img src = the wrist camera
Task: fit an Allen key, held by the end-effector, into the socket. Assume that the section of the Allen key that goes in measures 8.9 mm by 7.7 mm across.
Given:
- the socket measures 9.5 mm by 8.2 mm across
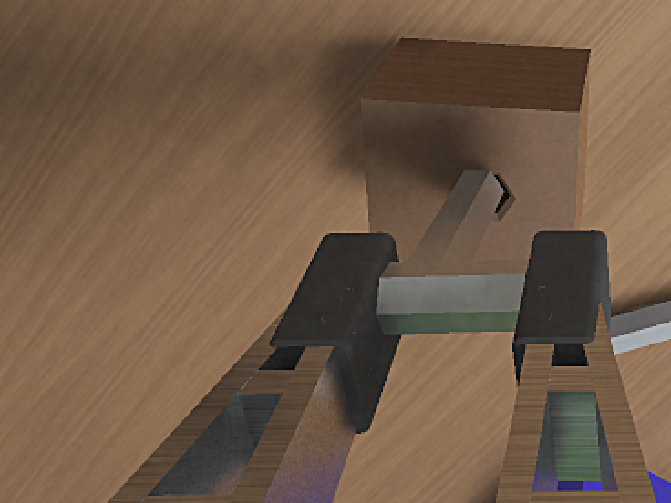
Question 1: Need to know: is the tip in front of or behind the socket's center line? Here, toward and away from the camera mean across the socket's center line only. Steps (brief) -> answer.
Tip at [479, 190], socket at [482, 197]
Gap along the axis ≈ 2.3 mm
Pushed straight in, it lands at [481, 183]
Its miss has a component of 12.7 px toward the viewer
Scale that way ≈ 4.75 px/mm
Offset = 12.7 / 4.75 = 2.7 mm
Final answer: In front

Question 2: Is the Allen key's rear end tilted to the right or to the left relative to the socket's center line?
Left

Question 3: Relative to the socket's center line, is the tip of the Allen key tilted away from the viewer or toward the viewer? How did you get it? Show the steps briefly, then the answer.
If it were straight, the Allen key would be seen about 35° from end-on
It's seen about 22° from end-on
Its rear end leans 35 - 22 = 13° toward the viewer, so its tip points away from the viewer
Final answer: Away

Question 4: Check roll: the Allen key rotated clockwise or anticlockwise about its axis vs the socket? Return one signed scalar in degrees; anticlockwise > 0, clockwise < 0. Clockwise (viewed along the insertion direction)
5
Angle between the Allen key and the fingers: 18°
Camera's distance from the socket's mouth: 16.7 cm
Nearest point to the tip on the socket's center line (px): [480, 204]
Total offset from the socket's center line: 2.8 mm
